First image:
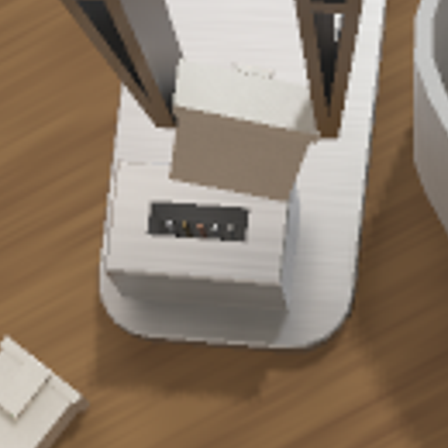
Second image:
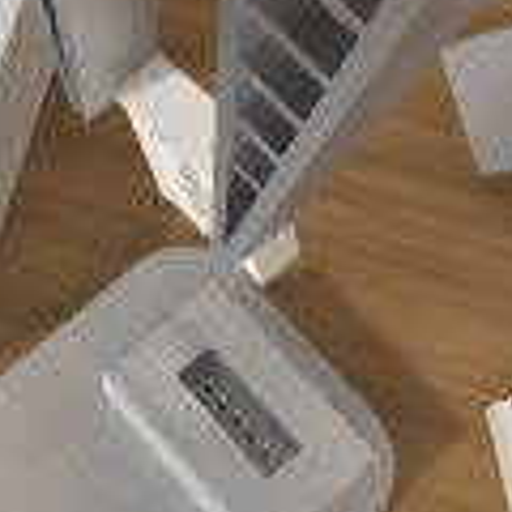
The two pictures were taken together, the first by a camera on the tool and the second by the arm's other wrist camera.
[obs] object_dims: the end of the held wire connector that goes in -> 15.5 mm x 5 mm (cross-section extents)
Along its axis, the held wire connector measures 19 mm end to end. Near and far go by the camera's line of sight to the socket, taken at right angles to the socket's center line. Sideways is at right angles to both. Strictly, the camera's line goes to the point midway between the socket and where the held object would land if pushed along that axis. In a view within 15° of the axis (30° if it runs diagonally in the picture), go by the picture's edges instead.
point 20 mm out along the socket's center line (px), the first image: x=172, y=162
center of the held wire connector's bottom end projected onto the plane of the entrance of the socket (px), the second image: x=216, y=308
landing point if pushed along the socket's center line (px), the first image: x=261, y=265

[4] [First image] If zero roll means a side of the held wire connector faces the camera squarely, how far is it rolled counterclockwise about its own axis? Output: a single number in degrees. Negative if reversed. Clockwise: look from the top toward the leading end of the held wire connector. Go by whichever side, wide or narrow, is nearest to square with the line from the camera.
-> 8
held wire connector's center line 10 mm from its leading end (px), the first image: x=240, y=135
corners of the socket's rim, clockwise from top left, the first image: x=150, y=200, x=249, y=208, x=245, y=242, x=146, y=234

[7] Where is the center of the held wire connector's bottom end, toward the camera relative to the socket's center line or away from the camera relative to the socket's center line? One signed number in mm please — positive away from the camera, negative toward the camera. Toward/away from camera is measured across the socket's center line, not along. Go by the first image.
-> -10.7

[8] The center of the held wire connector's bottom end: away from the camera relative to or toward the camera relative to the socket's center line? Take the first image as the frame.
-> toward
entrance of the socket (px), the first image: x=198, y=221
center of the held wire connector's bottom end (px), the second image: x=229, y=222
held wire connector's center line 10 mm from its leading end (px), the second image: x=211, y=171

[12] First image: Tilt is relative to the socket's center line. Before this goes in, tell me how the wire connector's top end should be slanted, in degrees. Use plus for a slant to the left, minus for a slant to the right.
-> +15°

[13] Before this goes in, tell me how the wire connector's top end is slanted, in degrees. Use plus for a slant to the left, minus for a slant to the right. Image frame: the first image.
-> -15°
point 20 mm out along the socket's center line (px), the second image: x=248, y=373
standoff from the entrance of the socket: 31.8 mm
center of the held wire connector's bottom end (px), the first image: x=230, y=173

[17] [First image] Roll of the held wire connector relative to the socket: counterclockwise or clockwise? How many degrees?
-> 0°

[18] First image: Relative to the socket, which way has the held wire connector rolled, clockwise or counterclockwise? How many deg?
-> 0°
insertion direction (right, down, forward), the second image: [0.02, 0.36, 0.93]
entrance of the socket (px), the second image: x=238, y=411
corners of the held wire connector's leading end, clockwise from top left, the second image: x=161, y=192, x=197, y=161, x=300, y=254, x=262, y=288
